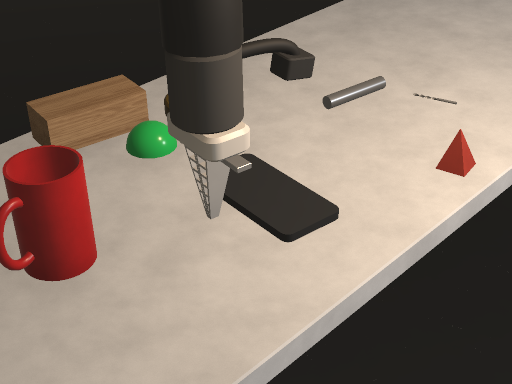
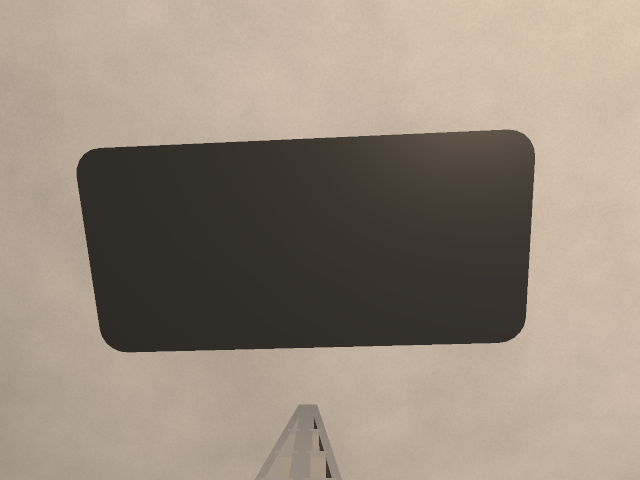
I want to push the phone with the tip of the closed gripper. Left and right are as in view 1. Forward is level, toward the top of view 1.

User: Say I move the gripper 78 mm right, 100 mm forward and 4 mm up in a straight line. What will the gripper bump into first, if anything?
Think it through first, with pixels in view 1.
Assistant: Path of the gripper's tip: (212, 216) to (284, 162)
Height above the table: 6 mm to 10 mm
After 27 mm, a finger hits the phone at (231, 198).
Answer: The phone
